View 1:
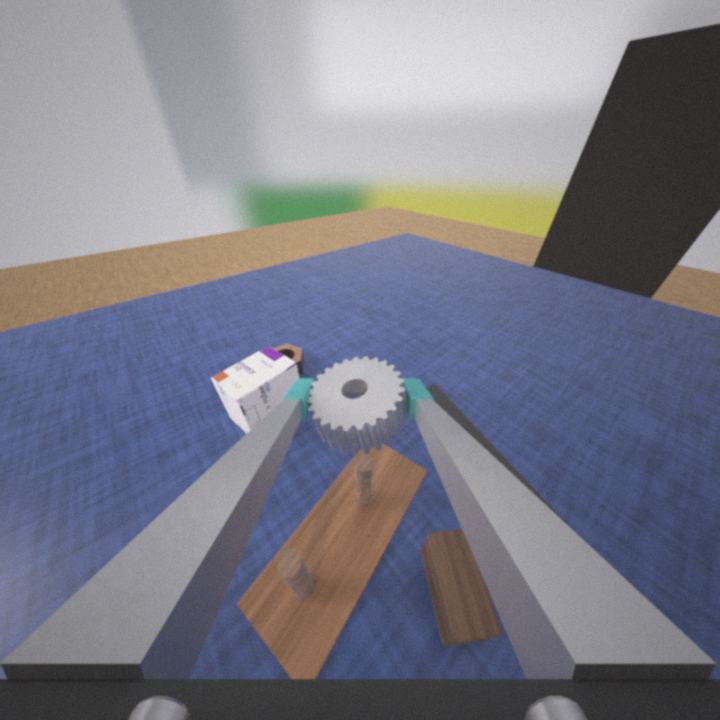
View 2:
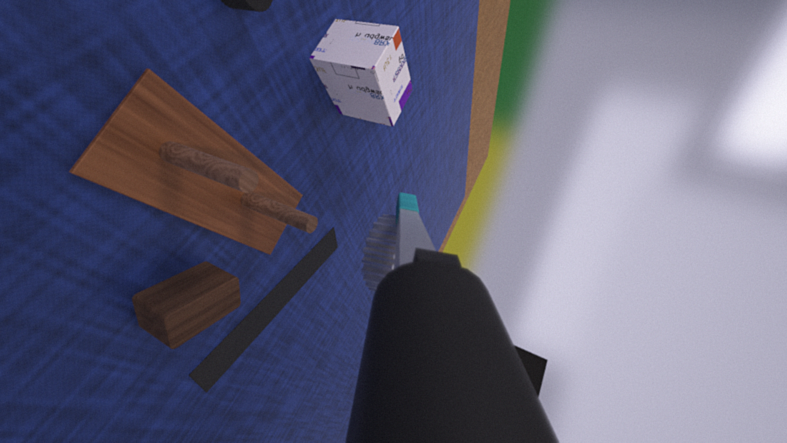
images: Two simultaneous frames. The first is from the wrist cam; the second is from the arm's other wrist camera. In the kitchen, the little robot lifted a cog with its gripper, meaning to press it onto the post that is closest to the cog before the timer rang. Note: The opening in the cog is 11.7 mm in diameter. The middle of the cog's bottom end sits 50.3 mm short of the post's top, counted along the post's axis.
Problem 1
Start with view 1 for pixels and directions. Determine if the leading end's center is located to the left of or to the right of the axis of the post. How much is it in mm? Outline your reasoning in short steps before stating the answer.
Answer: Leading end at (361, 413), post at (364, 462)
Gap along the axis ≈ 50.3 mm
Pushed straight on, it lands at (360, 467)
Its miss has a component of 3.1 px to the left
Scale that way ≈ 1.69 px/mm
Offset = 3.1 / 1.69 = 1.8 mm
Answer: 1.8 mm left

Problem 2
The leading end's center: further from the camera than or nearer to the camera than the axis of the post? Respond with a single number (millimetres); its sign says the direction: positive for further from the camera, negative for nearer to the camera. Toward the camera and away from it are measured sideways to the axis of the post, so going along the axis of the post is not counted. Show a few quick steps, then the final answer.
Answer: View 1: leading end at (361, 413), post at (364, 462)
View 2: leading end at (381, 252), post at (312, 224)
Let g be the gap along the axis, d the offset away from view 1's camera, and s the offset to the right in view 1
s ≈ -1.8 mm
In view 1 it looks 21.4 mm out along the axis: 0.48 g + 0.88 d + 0.01 s = 21.4
In view 2 it looks 39.7 mm out along the axis: 0.83 g + 0.5 d + 0.25 s = 39.7
Solving: g = 50.2 mm, d = -3.0 mm
Answer: -3.0

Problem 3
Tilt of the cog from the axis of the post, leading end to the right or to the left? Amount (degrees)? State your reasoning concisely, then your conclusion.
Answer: Leading end at (361, 413)
10 mm back along its center line: (357, 398)
If it were straight, that would be at (361, 398)
The difference has a component of 4.2 px to the left
At about 2.26 px/mm, that's 4.2 / 2.26 = 1.9 mm
Its back end leans asin(1.9 / 10) = 11° that way, so its leading end points to the right
Answer: 11° right
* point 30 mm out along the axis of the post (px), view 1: (364, 433)
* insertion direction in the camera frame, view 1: [0.00, 0.78, 0.63]
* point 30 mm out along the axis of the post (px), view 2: (353, 241)
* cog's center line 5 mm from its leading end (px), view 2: (389, 253)
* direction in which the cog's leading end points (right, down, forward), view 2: [-0.91, -0.13, 0.40]
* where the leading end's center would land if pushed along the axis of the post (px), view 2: (309, 223)
